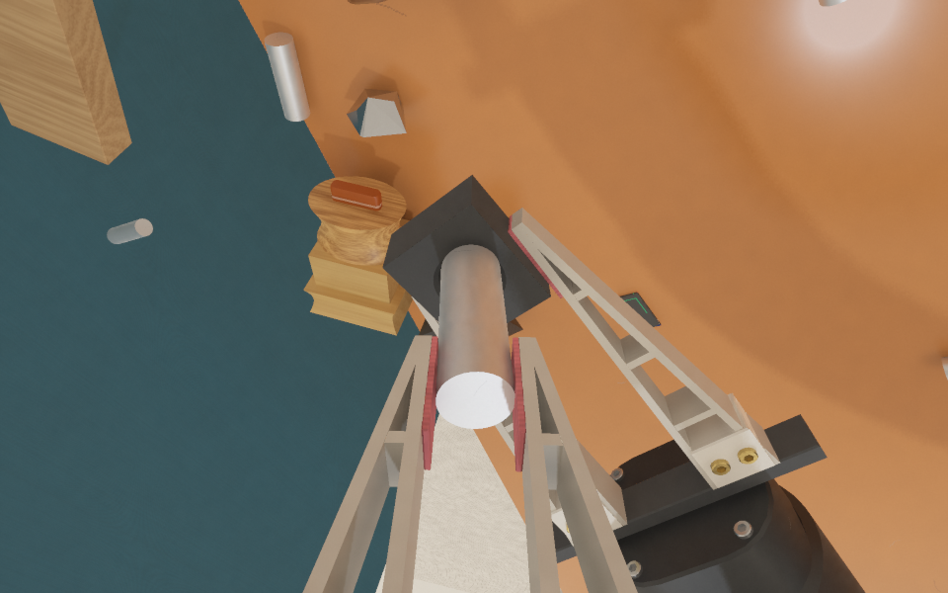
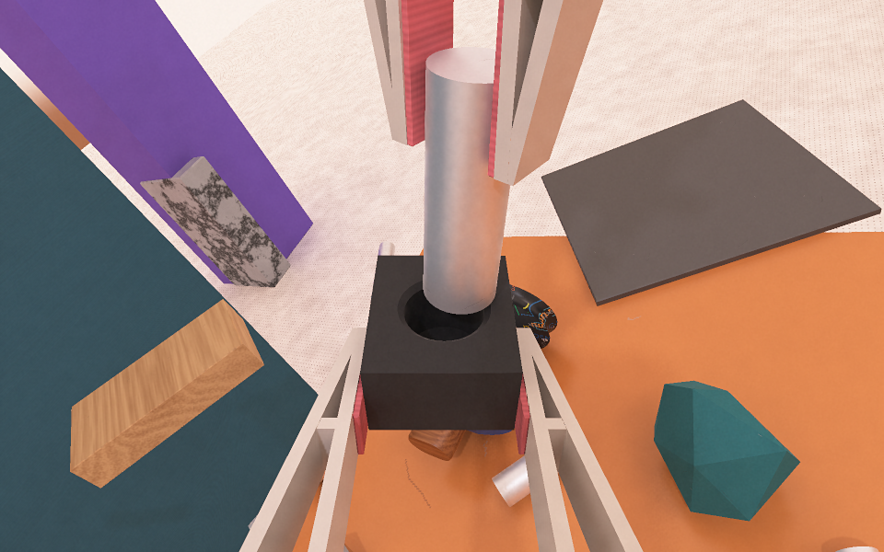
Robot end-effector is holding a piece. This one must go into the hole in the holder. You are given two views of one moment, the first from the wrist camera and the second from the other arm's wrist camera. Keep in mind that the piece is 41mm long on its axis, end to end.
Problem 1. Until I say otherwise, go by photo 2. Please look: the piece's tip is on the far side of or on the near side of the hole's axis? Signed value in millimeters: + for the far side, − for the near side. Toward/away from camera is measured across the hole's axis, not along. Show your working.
Photo 2: tip at (459, 288), hole at (444, 306)
Photo 1: tip at (470, 270), hole at (469, 281)
Let g be the gap along the axis, d the offset away from photo 2's camera, and s the offset to the right in photo 2
s ≈ 2.8 mm
In photo 2 it looks 3.5 mm out along the axis: 0.72 g + 0.69 d - 0.01 s = 3.5
In photo 1 it looks -2.5 mm out along the axis: 0.55 g - 0.65 d - 0.52 s = -2.5
Solving: g = 1.9 mm, d = 3.2 mm
Answer: +3.2
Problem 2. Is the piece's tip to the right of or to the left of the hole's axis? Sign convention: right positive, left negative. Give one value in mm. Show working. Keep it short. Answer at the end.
Tip at (459, 288), hole at (444, 306)
Gap along the axis ≈ 1.8 mm
Pushed straight in, it lands at (459, 295)
Its miss has a component of 14.9 px right
Scale that way ≈ 5.4 px/mm
Offset = 14.9 / 5.4 = 2.8 mm
Answer: +2.8
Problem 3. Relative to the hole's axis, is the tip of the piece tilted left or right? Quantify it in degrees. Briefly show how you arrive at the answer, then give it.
Tip at (459, 288)
30 mm back along its center line: (470, 139)
If it were straight, that would be at (464, 137)
The difference has a component of 6.3 px right
At about 6.76 px/mm, that's 6.3 / 6.76 = 0.9 mm
Its tail end leans asin(0.9 / 30) = 2° that way, so its tip points left
Answer: 2 degrees left
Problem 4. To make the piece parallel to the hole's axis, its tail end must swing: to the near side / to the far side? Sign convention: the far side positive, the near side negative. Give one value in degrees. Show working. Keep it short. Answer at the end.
If it were straight, the piece would be seen about 48° from end-on
It's seen about 47° from end-on
Its tail end leans 48 - 47 = 1° to the near side, so its tip points to the far side
Answer: +1
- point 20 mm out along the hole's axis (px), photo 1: (467, 335)
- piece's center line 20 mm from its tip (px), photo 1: (472, 324)
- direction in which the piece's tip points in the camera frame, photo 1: [-0.03, -0.57, 0.82]
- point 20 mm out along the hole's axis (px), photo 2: (444, 215)
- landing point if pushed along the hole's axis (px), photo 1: (470, 266)
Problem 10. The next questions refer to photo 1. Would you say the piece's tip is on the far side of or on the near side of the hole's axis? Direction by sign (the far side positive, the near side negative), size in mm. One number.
-4.2
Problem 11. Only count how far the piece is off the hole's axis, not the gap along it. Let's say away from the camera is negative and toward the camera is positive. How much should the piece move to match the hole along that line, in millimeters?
-4.2 mm
